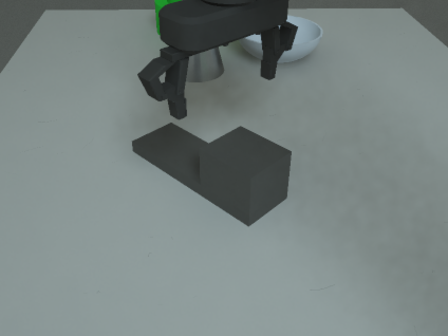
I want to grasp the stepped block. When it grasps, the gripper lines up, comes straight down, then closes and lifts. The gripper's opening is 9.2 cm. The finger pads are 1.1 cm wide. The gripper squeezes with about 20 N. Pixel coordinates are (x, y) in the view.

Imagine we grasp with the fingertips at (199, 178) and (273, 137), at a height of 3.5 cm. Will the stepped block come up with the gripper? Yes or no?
Yes
